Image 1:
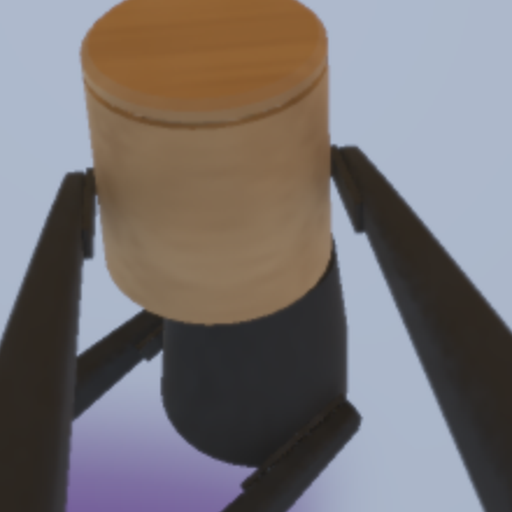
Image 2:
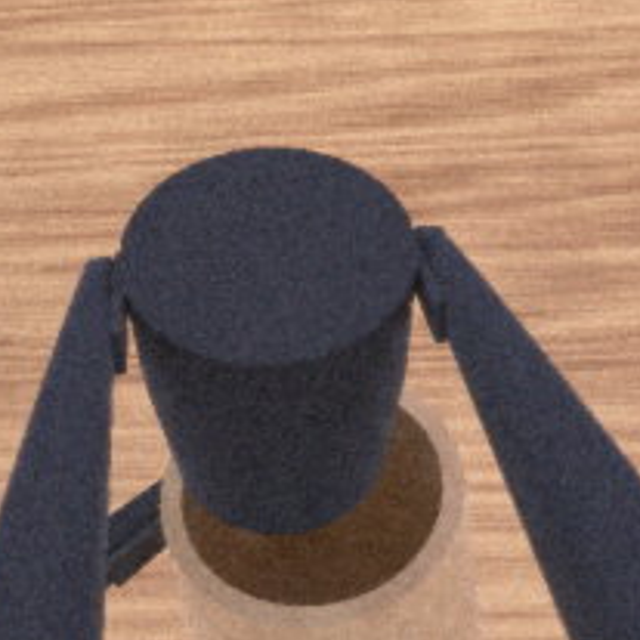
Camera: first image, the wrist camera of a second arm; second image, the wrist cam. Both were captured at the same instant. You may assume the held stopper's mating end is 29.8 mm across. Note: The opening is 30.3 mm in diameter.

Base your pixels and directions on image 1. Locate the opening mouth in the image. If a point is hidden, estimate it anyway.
[217, 242]
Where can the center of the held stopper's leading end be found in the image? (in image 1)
[257, 245]
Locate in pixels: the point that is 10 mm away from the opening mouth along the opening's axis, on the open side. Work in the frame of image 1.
[220, 292]
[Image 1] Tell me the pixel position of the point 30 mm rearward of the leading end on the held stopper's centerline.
[253, 376]
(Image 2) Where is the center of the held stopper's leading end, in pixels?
[279, 444]
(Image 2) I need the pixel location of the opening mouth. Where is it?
[310, 486]
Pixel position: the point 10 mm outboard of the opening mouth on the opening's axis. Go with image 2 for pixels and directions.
[299, 431]
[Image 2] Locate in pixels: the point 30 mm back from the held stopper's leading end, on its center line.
[268, 263]
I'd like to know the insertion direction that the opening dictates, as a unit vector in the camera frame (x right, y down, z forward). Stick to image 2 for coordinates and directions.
[0.16, 0.81, 0.57]
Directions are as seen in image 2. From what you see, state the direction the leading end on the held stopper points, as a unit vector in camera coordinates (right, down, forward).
[0.07, 0.82, 0.57]
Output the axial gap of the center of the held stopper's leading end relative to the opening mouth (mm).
1 mm
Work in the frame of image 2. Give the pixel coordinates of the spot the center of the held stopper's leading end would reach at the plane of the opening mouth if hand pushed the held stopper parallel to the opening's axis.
[281, 451]
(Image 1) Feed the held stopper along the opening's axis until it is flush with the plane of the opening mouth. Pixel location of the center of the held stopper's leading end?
[256, 238]
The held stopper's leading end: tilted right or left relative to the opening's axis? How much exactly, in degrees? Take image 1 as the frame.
right, 3.2°
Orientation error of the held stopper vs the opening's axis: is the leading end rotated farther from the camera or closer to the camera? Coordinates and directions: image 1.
closer
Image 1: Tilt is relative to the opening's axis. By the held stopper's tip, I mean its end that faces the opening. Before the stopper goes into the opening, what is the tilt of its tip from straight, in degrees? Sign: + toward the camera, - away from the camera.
+4.3°
